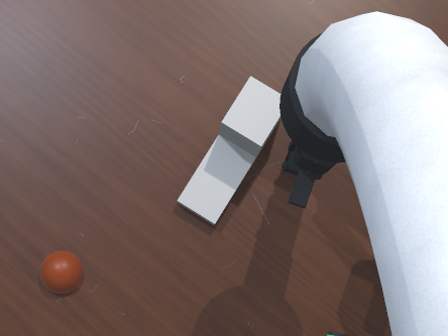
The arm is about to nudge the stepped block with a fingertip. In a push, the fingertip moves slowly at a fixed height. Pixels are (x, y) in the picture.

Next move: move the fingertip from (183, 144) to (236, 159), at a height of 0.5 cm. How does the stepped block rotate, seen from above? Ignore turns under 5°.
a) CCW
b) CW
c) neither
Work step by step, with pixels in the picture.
In the picture, it goes mostly right.
The center of mass is at (243, 134). Projected to the push's height, it's at (242, 138).
The push's line passes below the center of mass.
Pushing right, below the center of mass, turns it counterclockwise.
Answer: a
